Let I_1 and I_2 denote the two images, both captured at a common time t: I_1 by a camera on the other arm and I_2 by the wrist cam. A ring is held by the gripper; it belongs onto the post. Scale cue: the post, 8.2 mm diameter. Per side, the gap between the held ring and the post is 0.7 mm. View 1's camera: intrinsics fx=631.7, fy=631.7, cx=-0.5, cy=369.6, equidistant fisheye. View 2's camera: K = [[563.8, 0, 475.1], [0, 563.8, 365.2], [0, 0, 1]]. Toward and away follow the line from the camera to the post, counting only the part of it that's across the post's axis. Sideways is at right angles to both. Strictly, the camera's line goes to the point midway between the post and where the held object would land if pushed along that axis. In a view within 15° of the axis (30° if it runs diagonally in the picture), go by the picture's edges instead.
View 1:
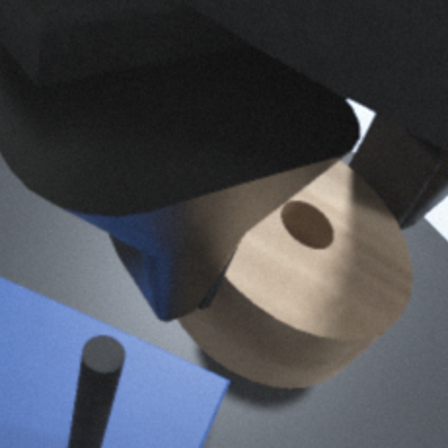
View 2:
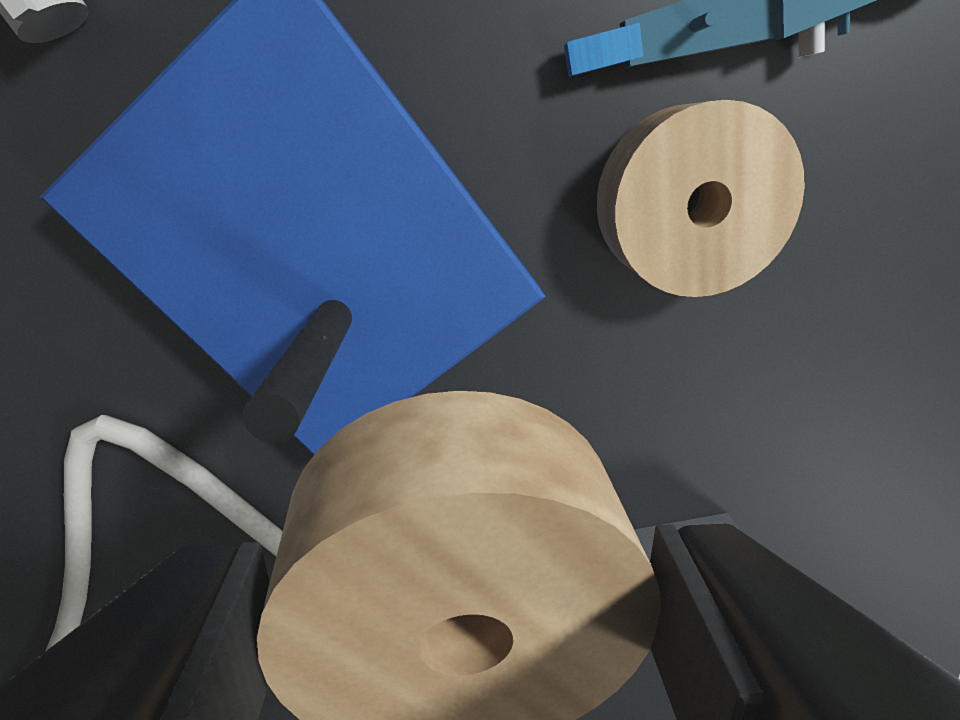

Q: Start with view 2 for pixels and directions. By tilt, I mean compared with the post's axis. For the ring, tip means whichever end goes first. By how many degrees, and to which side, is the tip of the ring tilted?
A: 6° to the left

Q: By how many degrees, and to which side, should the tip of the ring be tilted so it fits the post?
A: 6° to the right

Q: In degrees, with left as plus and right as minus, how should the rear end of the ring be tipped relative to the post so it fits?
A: +6°

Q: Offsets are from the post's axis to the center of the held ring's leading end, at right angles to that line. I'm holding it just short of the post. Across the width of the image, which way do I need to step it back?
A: To the left.

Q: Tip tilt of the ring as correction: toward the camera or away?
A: As correction, the tip should be tilted 5° away from the camera.

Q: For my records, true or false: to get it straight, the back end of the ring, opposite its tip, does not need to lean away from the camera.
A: True

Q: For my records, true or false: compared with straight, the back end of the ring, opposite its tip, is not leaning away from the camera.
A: False
